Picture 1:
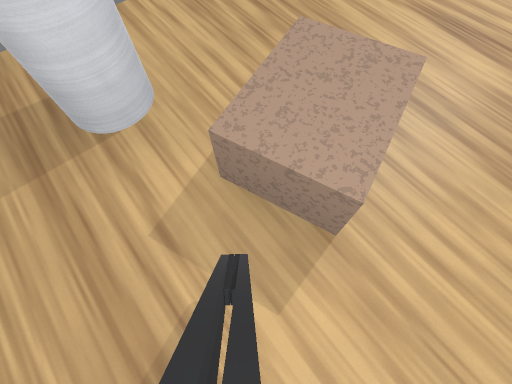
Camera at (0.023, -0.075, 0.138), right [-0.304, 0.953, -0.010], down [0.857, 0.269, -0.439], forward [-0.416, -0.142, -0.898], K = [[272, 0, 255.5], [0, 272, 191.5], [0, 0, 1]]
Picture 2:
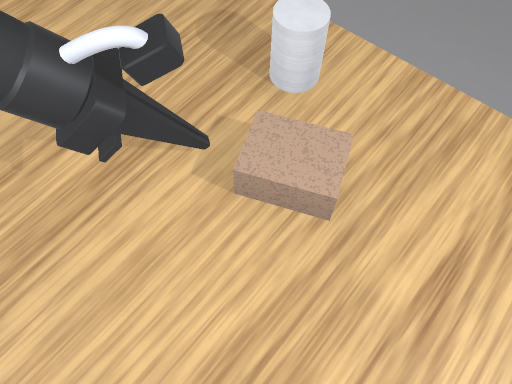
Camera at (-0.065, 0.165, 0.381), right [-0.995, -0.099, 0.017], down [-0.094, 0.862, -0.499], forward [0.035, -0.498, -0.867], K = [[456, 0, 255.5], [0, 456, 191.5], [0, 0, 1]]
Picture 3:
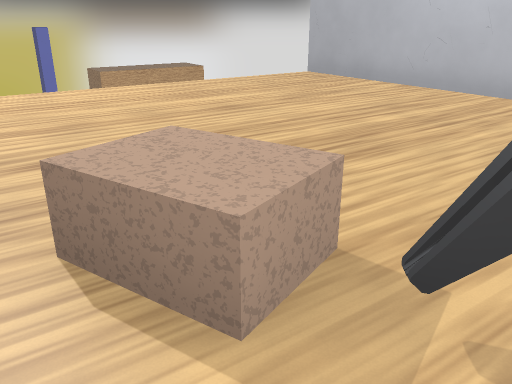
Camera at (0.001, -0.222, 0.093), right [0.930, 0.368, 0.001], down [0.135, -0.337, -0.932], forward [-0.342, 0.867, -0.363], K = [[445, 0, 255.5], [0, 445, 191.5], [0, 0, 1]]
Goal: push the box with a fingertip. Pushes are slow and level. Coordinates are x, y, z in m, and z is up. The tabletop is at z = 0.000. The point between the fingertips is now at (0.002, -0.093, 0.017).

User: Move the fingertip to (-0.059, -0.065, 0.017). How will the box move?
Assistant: It slides, and turns counterclockwise by about 15° (seen from above).
